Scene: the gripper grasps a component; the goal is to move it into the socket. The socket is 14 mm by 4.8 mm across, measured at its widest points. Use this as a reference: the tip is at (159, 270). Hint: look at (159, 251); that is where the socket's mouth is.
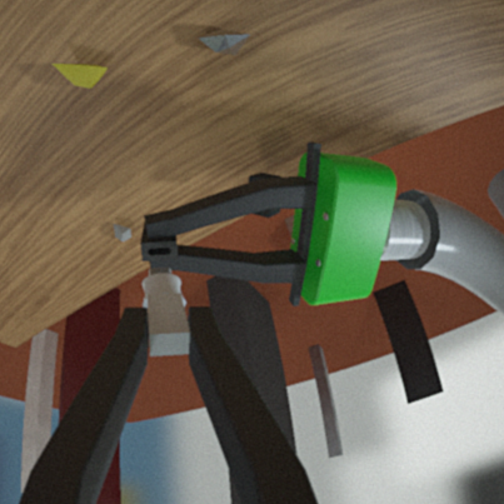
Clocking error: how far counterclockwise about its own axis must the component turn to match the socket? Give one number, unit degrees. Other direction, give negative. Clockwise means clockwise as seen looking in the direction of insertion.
3.1
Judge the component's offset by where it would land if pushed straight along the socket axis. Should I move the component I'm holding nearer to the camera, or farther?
I should move it nearer.
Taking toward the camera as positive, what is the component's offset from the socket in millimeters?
-6 mm
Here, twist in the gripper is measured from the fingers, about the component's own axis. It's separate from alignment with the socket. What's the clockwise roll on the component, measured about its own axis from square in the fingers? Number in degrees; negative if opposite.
0.0
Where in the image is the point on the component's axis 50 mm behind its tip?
(166, 323)
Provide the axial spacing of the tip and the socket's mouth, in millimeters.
11 mm
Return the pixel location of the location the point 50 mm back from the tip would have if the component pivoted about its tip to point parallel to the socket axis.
(157, 324)
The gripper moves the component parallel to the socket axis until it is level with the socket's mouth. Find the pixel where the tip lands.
(160, 261)
